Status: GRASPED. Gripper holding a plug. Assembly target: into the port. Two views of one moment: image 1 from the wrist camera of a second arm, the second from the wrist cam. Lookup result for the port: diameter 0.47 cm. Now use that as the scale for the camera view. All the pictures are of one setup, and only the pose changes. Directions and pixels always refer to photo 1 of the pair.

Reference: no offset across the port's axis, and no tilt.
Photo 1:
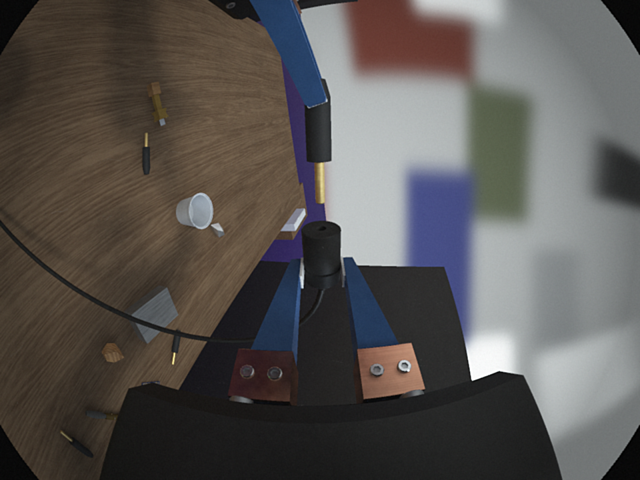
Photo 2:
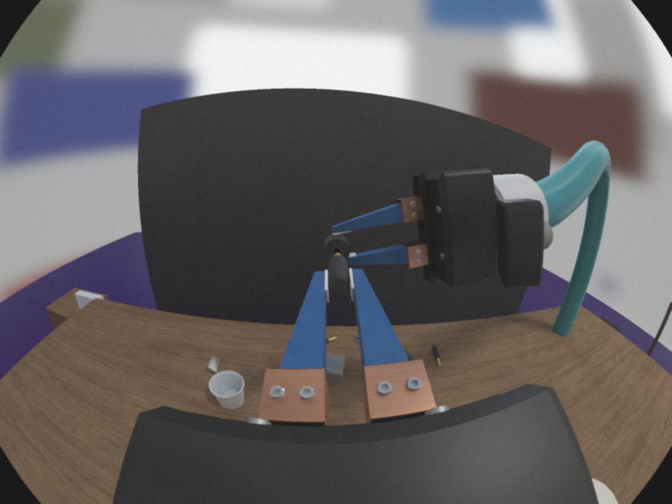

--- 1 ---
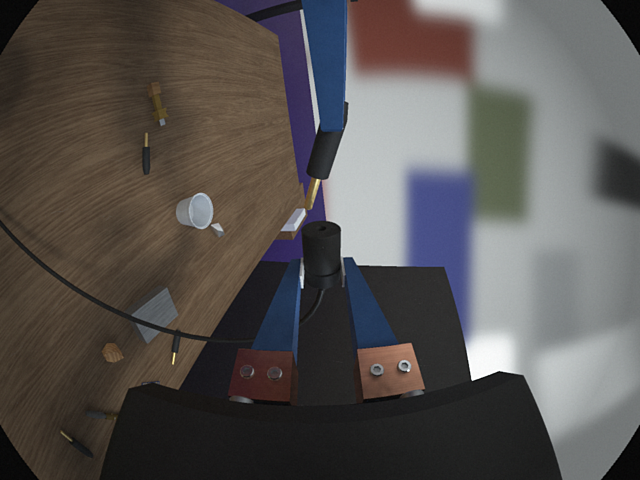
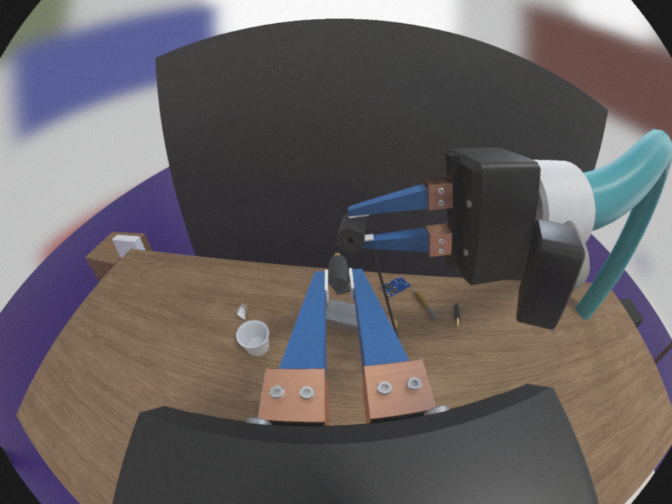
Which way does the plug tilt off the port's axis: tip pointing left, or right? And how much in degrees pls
Left, 16°

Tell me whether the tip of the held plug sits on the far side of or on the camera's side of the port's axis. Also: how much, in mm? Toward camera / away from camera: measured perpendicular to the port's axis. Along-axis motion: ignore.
Far side, 9 mm

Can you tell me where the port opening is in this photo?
(321, 228)

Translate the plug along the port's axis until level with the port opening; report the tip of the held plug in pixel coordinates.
(308, 220)

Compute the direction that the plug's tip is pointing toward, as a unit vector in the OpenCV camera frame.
[-0.26, 0.72, 0.64]

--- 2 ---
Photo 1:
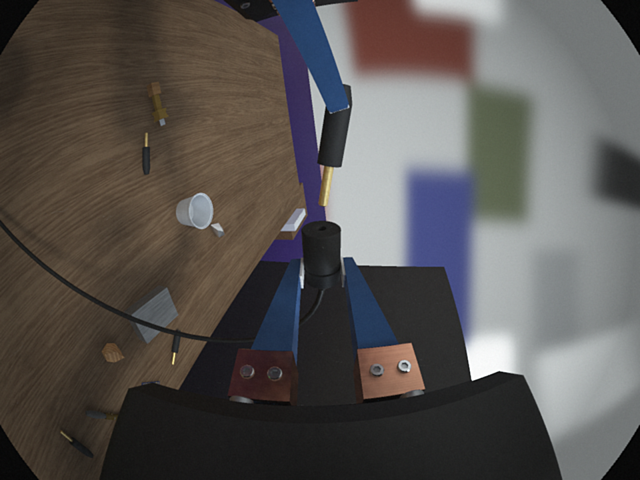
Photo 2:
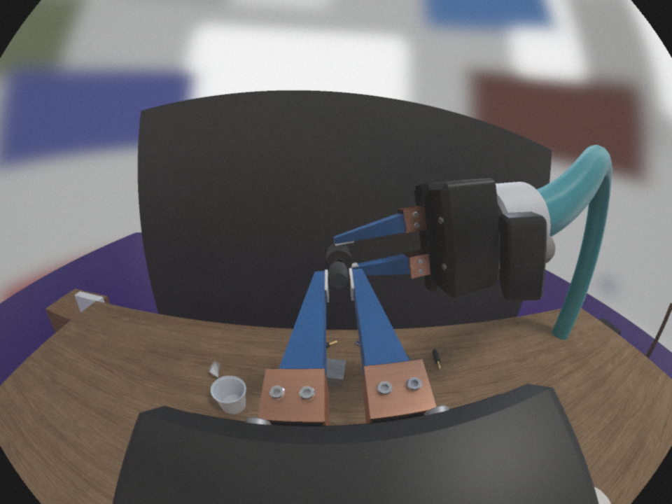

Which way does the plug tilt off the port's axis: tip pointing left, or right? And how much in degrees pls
Left, 10°

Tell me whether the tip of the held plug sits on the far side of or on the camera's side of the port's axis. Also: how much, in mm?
Far side, 1 mm

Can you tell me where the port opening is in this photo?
(321, 228)

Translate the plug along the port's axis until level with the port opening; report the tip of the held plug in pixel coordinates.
(323, 227)

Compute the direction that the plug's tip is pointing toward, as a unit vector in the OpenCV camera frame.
[-0.14, 0.85, 0.50]

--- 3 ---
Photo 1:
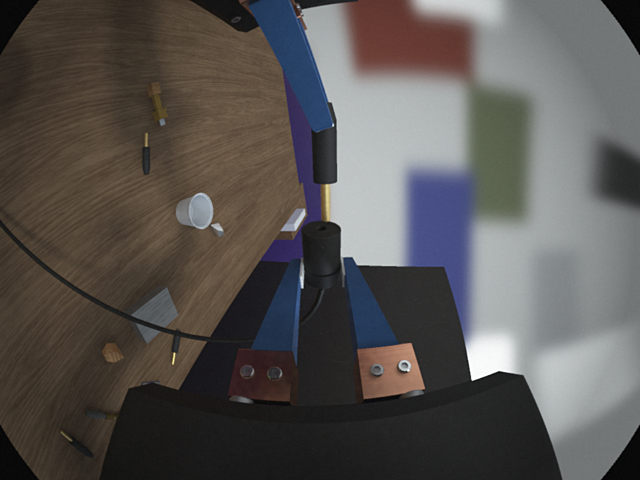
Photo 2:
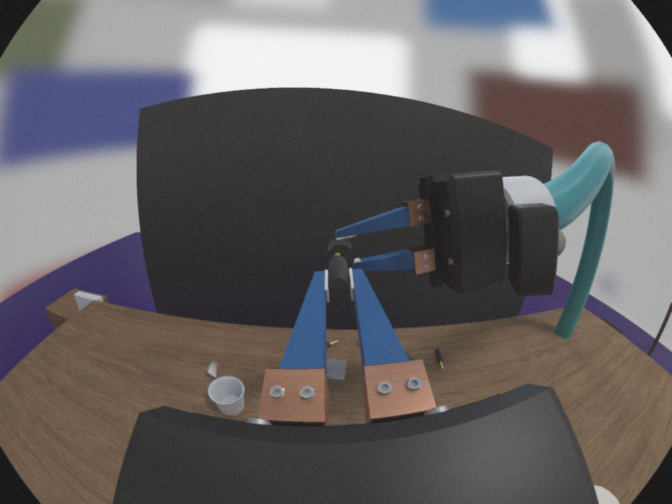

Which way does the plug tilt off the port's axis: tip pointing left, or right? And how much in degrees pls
0°

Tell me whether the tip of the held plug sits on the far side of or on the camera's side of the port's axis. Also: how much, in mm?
Far side, 2 mm

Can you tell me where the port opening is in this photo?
(321, 228)

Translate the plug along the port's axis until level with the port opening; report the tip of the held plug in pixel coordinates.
(326, 226)

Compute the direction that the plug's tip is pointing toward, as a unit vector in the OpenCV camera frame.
[0.03, 0.88, 0.48]
